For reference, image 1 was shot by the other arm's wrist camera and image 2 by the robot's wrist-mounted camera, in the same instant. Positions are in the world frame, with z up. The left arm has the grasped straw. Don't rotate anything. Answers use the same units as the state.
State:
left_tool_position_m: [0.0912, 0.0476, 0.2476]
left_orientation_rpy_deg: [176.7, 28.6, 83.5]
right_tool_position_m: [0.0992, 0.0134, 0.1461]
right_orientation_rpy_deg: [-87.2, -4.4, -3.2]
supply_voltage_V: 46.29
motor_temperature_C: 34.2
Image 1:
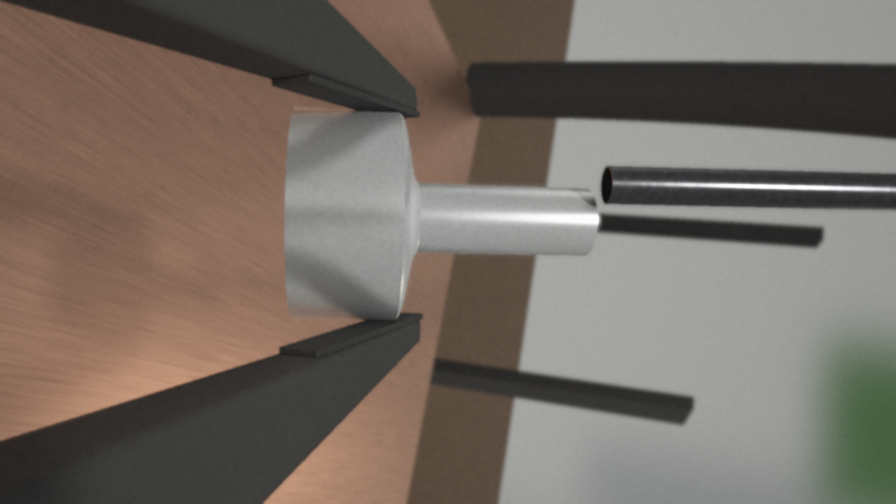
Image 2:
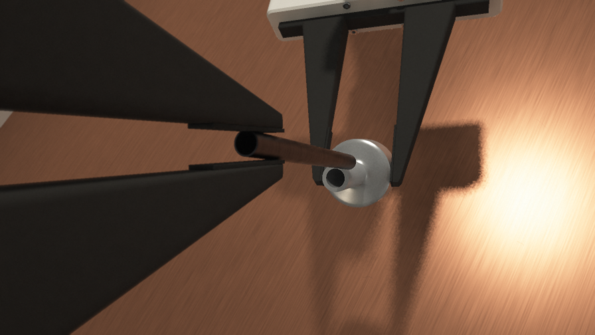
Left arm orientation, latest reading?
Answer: [176.7, 28.6, 83.5]
